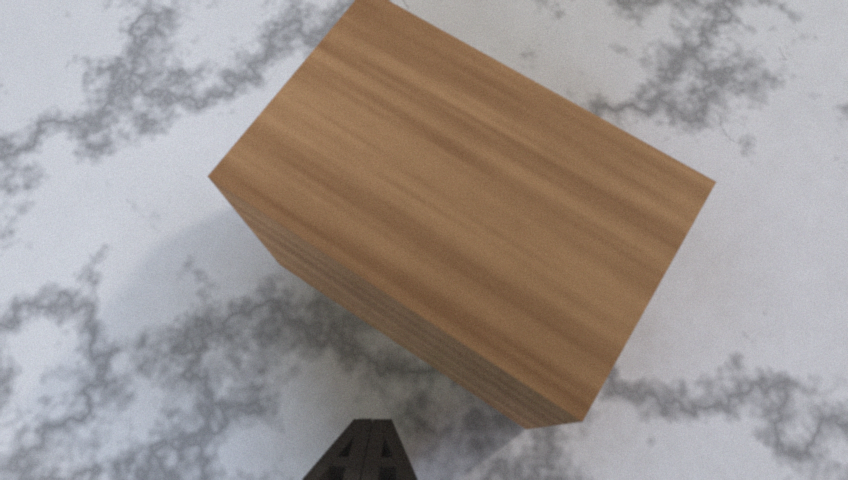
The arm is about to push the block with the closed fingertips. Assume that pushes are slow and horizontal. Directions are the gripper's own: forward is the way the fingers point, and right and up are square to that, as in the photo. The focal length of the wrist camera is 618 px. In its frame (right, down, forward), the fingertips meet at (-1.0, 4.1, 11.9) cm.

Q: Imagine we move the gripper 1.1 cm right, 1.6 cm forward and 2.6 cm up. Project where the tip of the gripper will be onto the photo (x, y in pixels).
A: (432, 302)

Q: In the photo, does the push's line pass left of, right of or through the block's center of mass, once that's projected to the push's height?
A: Through it

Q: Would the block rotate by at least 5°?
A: No

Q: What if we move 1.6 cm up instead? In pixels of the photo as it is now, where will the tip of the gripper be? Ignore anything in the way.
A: (372, 376)
